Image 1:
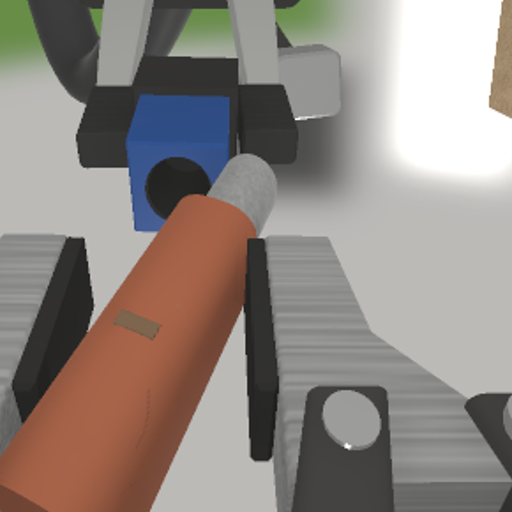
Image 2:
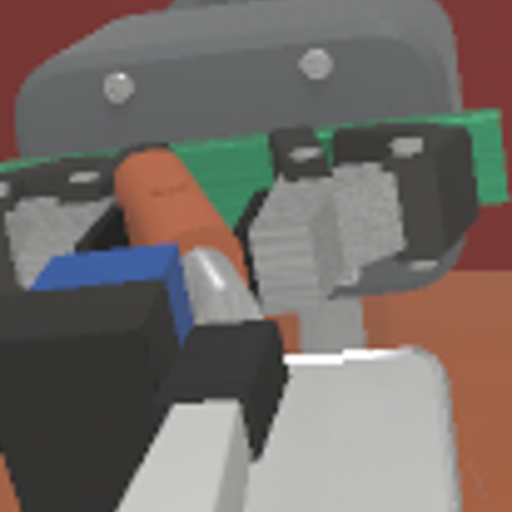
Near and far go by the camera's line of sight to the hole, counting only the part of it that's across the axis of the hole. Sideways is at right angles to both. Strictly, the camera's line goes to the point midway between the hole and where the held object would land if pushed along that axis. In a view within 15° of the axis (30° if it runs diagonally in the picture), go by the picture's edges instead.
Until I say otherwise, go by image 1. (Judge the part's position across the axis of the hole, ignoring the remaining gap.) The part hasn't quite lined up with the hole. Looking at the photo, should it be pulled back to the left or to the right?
It should be pulled back to the left.
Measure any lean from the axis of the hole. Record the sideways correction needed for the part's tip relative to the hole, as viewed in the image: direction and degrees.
Left, 21.7°
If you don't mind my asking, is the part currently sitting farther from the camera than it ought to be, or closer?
closer
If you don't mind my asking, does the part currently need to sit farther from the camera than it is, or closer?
farther
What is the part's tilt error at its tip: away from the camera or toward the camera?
The tip is off by 3.8° toward the camera.
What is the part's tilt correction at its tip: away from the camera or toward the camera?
The tip needs 3.8° away from the camera.
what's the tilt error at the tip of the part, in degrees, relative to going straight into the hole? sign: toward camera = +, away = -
+3.8°
